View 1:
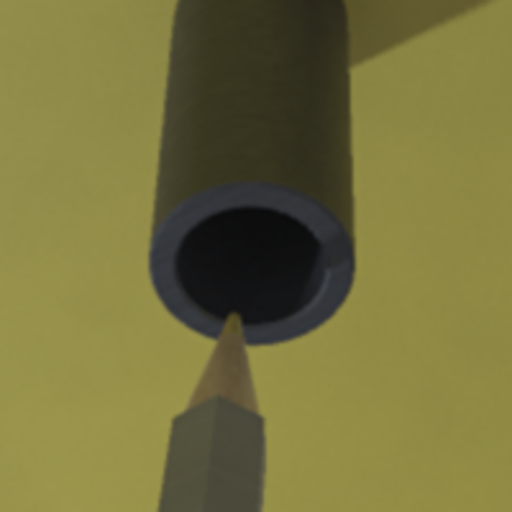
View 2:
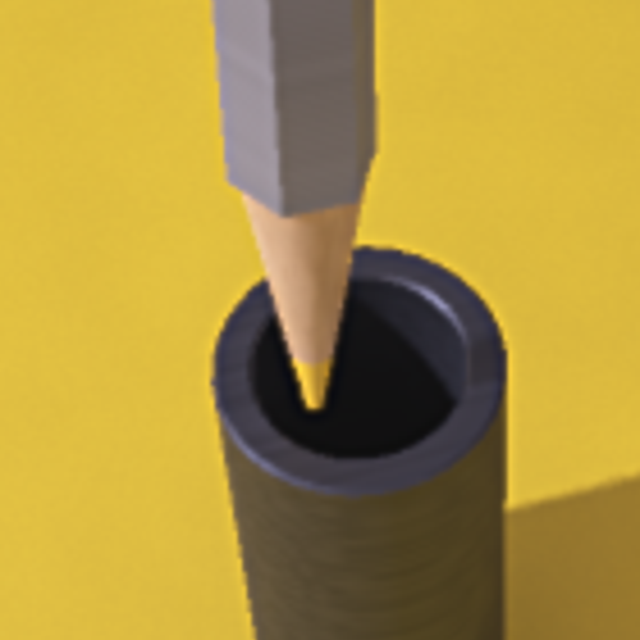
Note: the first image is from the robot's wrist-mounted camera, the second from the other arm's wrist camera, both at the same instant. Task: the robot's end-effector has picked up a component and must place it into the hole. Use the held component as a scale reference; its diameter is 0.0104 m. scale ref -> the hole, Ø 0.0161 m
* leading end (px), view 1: (234, 317)
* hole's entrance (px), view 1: (251, 269)
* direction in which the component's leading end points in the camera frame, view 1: [0.12, -0.51, 0.86]
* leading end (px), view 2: (315, 403)
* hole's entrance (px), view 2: (359, 364)
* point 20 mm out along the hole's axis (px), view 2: (347, 211)
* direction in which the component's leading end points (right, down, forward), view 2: [-0.02, 0.69, 0.72]
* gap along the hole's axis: 1.9 mm
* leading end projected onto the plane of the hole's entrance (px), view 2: (316, 416)
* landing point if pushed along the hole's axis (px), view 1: (234, 306)
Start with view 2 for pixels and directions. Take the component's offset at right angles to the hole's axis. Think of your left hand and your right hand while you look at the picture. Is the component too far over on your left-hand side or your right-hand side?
It's too far over on the left-hand side.
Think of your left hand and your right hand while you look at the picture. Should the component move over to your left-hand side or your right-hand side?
It should move over to the right-hand side.
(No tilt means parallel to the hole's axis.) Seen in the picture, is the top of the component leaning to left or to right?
right
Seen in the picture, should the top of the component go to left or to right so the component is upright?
left
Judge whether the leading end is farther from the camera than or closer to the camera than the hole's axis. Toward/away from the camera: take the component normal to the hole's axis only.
closer
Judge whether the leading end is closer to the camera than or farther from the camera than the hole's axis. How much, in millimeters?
closer, 4.2 mm
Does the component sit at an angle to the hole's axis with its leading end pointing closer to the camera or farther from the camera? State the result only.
closer
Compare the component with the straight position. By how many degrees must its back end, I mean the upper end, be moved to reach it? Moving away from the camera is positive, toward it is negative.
-10°
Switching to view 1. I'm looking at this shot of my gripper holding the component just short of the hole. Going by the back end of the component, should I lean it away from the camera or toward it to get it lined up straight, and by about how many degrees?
Away from the camera, 10°
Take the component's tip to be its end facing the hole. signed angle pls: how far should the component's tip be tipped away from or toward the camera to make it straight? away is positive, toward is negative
-10°
